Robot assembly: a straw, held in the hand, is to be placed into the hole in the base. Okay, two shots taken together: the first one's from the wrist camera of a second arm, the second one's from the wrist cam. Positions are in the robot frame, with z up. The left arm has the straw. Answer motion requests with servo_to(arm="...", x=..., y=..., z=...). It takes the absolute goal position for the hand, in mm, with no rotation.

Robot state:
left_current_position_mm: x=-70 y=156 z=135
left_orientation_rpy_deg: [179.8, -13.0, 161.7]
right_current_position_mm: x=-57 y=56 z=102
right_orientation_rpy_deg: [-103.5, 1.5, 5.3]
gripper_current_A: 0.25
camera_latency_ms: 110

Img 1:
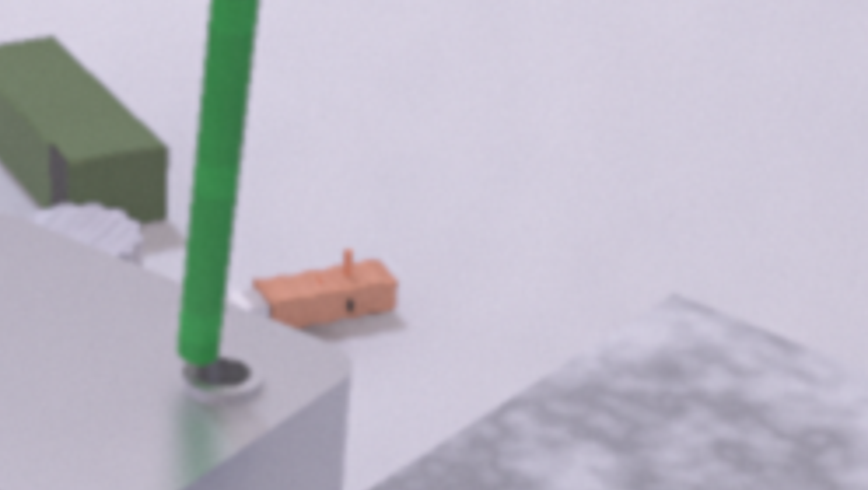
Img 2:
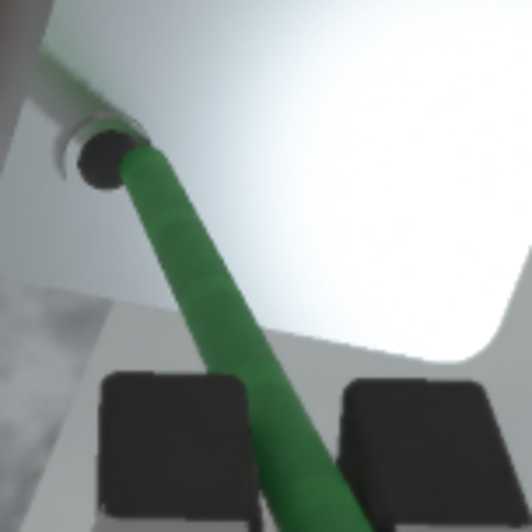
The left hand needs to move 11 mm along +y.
servo_to(arm="left", x=-70, y=167, z=135)
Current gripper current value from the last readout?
0.25 A
